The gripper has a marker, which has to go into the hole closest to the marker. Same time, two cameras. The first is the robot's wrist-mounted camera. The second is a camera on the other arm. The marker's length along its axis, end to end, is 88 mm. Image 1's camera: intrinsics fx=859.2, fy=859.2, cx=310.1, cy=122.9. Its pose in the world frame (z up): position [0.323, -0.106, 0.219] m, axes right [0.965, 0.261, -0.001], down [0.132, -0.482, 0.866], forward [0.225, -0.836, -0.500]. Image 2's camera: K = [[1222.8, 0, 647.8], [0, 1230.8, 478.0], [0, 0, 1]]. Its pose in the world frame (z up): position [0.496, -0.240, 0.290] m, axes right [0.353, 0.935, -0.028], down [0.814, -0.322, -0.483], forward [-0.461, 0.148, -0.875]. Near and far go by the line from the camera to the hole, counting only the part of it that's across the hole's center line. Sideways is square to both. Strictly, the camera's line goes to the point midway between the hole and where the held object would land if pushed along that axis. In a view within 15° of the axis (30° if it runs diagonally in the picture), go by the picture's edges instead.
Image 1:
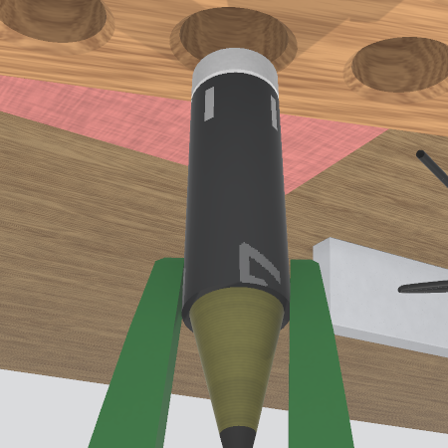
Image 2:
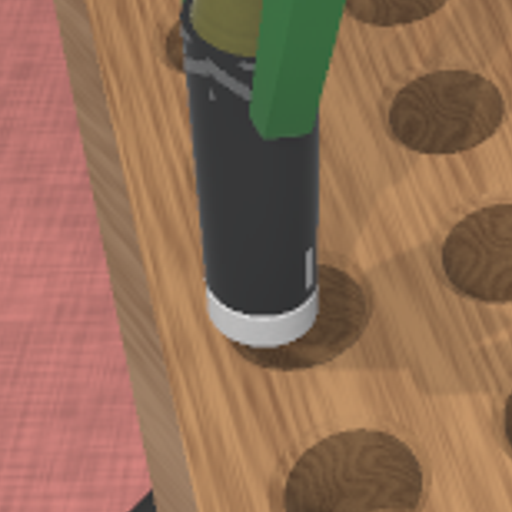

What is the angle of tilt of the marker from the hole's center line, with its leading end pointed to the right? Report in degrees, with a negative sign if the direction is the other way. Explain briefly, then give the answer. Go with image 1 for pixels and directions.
Leading end at (235, 77)
50 mm back along its center line: (236, 265)
If it were straight, that would be at (223, 299)
The difference has a component of 11.0 px to the right
At about 5.5 px/mm, that's 11.0 / 5.5 = 2.0 mm
Its tail end leans asin(2.0 / 50) = 2° that way, so its leading end points to the left
Answer: -2

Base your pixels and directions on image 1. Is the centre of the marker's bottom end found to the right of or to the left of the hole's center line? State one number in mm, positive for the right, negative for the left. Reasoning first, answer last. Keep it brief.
Leading end at (235, 77), hole at (233, 46)
Gap along the axis ≈ 4.2 mm
Pushed straight in, it lands at (236, 61)
Its miss has a component of 3.1 px to the right
Scale that way ≈ 4.62 px/mm
Offset = 3.1 / 4.62 = 0.7 mm
Answer: +0.7

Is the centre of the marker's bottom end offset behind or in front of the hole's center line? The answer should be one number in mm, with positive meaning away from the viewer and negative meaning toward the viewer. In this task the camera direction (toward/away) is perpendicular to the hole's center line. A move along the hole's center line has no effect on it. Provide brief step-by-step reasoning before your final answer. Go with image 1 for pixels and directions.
Image 1: leading end at (235, 77), hole at (233, 46)
Image 2: leading end at (263, 309), hole at (298, 307)
Let g be the gap along the axis, d the offset away from image 1's camera, and s the offset to the right in image 1
s ≈ 0.7 mm
In image 1 it looks 6.7 mm out along the axis: 0.82 g + 0.57 d = 6.7
In image 2 it looks -5.8 mm across the axis (right is positive): -1.0 d + 0.05 s = -5.8
Solving: g = 4.1 mm, d = 5.8 mm
Answer: +5.8

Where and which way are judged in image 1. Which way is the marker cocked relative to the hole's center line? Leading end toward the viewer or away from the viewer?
Away
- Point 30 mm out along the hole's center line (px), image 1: (226, 171)
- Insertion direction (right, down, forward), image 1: [0.00, -0.87, 0.50]
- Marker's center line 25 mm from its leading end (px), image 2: (259, 205)
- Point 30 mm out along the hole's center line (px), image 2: (246, 193)
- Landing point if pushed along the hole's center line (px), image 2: (270, 323)
